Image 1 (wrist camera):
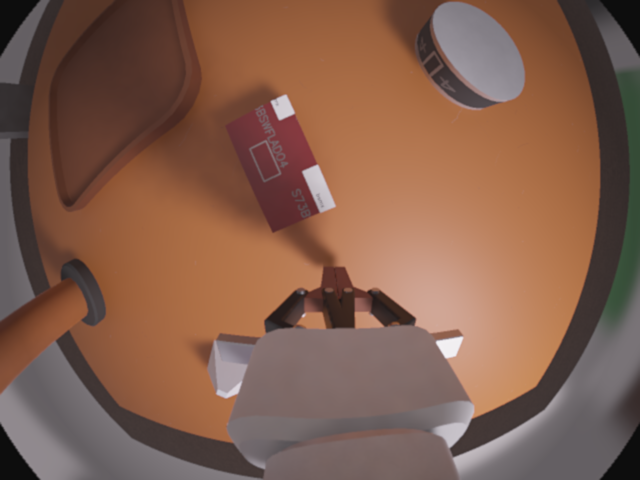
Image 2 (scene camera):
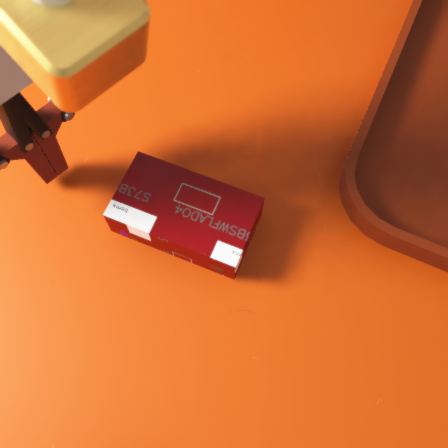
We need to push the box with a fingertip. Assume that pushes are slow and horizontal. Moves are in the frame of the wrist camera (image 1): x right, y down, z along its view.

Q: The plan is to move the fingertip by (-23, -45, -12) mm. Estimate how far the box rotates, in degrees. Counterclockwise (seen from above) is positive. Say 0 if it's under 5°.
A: 0

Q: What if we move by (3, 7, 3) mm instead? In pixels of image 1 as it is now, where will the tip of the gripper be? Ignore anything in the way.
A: (337, 281)

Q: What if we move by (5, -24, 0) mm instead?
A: (341, 239)
